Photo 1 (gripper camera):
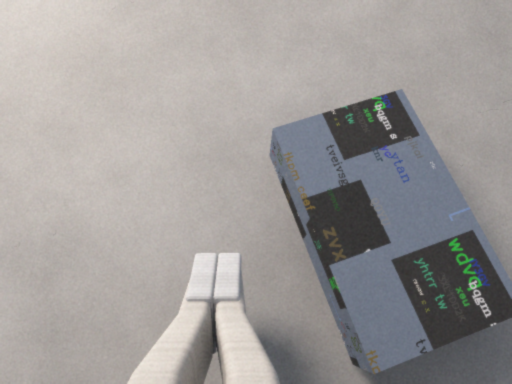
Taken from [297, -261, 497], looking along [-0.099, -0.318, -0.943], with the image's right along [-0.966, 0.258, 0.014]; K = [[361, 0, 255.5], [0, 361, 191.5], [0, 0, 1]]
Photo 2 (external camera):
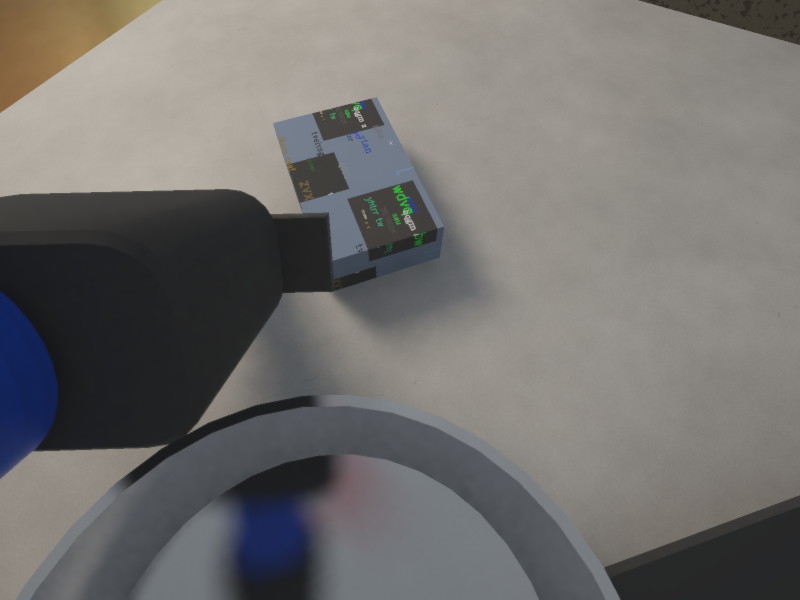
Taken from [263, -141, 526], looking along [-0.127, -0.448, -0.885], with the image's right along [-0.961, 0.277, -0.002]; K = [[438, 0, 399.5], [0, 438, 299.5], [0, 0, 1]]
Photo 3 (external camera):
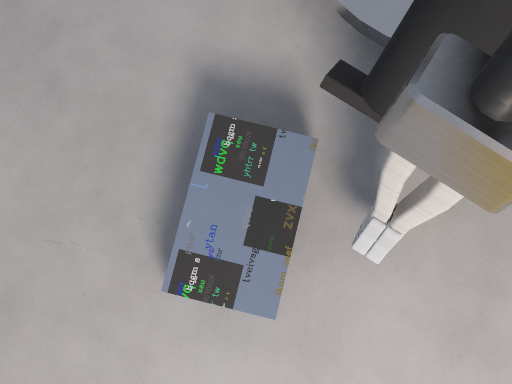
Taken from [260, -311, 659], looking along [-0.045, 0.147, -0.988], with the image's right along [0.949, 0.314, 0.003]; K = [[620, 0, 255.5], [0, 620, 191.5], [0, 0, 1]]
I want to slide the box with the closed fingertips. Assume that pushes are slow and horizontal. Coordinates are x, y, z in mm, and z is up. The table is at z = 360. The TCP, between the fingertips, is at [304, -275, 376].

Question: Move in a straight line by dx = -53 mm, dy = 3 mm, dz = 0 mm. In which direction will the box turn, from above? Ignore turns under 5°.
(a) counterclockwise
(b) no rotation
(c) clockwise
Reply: a
